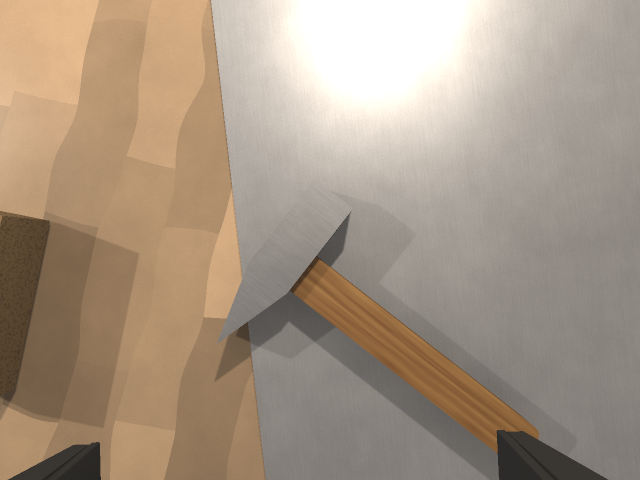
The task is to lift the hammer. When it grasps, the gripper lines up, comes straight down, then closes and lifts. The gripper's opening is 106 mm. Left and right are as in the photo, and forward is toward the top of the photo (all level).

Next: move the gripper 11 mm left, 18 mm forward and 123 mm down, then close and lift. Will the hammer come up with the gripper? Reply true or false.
false
